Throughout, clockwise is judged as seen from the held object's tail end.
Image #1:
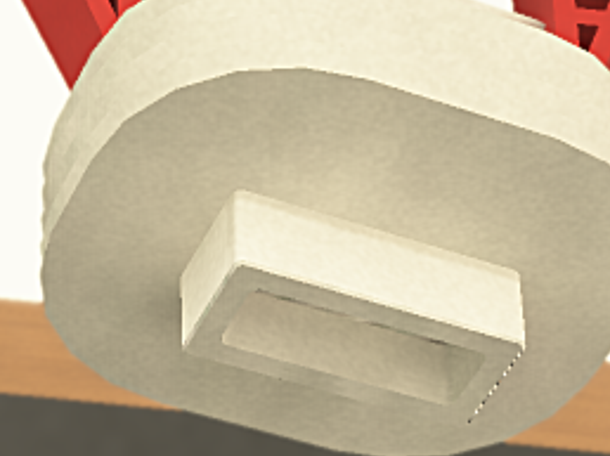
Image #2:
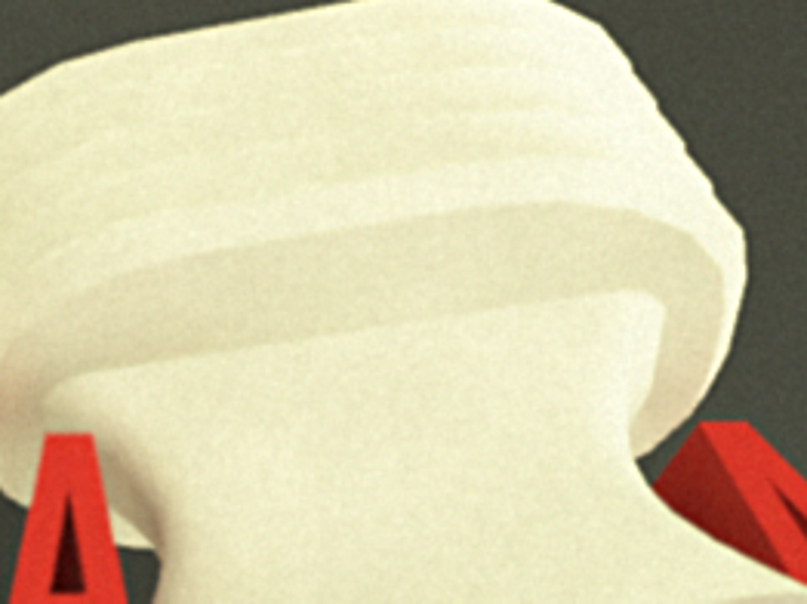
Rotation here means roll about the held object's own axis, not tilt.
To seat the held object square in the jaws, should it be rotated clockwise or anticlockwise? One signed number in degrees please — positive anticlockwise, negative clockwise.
-15.2
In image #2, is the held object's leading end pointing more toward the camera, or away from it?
Away
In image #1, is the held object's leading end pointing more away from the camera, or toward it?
Toward
